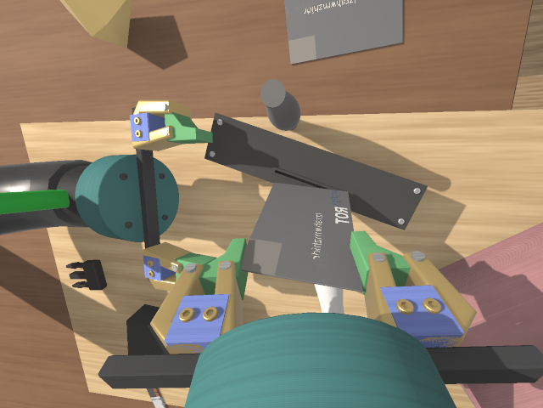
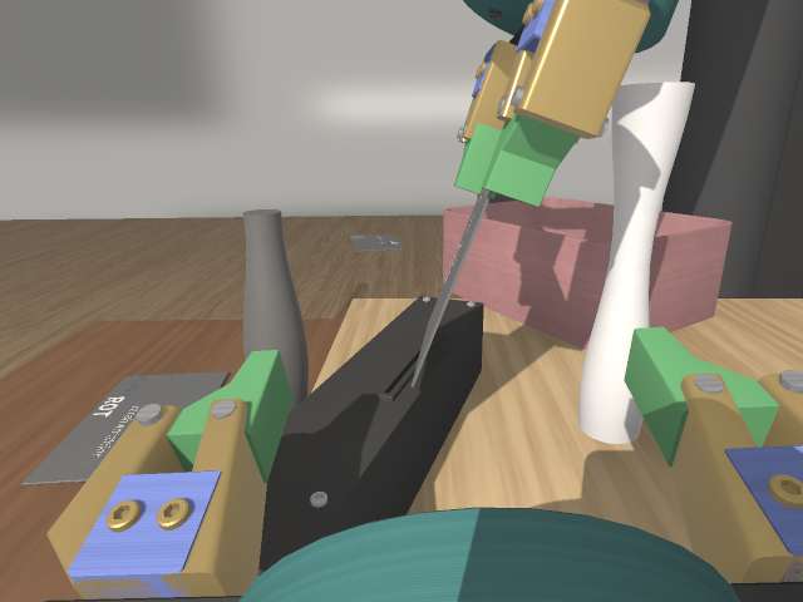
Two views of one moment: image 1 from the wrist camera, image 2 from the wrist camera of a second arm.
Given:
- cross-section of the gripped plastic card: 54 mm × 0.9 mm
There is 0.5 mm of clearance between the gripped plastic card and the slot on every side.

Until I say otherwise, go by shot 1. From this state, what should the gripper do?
Swing the gripped plastic card's back end 3° right and 20° up in the image, pivoting on its tip. Roll it 13° clockwise, as seen from its back end. Move the gripped plastic card 2.5 mm up in the image. Then slide it straight in.

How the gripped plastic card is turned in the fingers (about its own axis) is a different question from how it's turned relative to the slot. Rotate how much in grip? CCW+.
+8°

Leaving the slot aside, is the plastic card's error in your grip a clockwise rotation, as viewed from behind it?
Yes
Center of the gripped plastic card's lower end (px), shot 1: (310, 187)
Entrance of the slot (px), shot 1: (309, 183)
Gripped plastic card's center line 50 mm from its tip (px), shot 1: (304, 229)
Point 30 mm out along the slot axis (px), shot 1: (309, 189)
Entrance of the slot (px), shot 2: (414, 359)
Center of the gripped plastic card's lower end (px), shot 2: (421, 351)
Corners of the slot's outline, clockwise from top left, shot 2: (434, 332), (438, 333), (389, 392), (384, 391)
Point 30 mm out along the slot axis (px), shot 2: (414, 284)
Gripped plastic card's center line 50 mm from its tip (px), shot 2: (469, 230)
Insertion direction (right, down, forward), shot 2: [0.01, 0.95, 0.31]
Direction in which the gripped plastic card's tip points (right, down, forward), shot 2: [-0.32, 0.88, 0.35]
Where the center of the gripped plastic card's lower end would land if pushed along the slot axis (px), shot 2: (421, 358)
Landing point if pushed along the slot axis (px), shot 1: (310, 186)

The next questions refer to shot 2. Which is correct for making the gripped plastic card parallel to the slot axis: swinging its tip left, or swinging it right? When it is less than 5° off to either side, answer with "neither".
Right

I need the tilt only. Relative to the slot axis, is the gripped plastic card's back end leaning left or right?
Right
